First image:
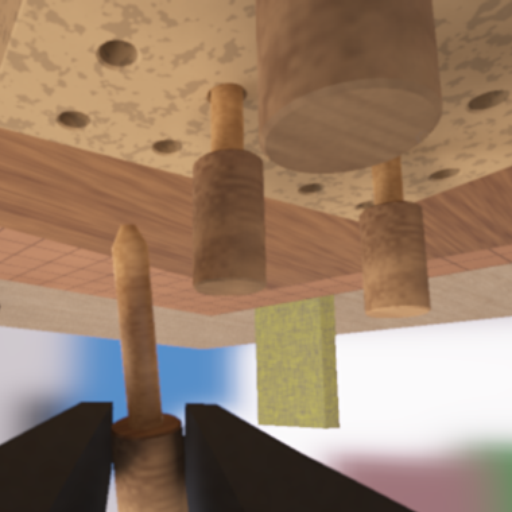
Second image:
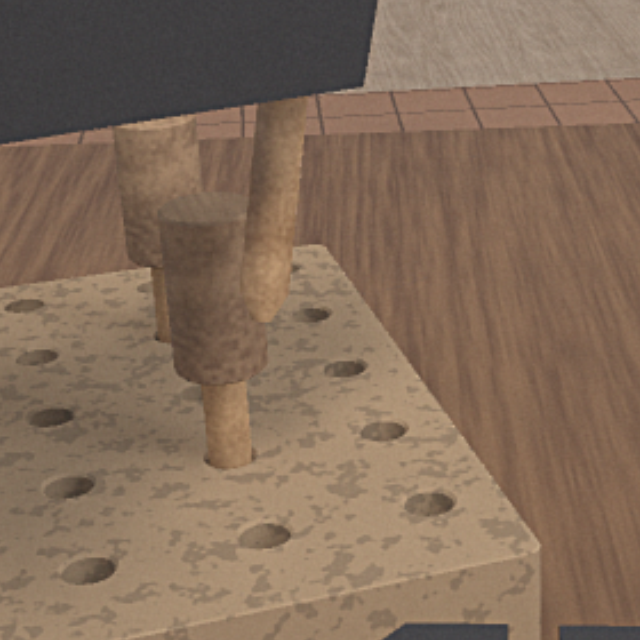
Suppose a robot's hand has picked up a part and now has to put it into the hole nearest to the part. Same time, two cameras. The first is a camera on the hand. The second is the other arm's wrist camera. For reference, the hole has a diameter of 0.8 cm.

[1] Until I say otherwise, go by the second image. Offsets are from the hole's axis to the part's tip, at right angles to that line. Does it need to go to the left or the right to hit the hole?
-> left
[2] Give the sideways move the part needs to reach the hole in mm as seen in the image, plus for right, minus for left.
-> -2 mm
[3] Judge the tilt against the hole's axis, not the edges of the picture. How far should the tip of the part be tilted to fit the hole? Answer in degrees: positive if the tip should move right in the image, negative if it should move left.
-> +10.1°
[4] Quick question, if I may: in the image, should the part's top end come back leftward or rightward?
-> It should come back 10.1° leftward.
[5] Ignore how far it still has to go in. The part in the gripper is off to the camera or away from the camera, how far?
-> Away from the camera, 5 mm.
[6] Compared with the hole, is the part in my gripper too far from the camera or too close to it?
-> It's too far from the camera.
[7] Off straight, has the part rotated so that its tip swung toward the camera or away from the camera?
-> Toward the camera
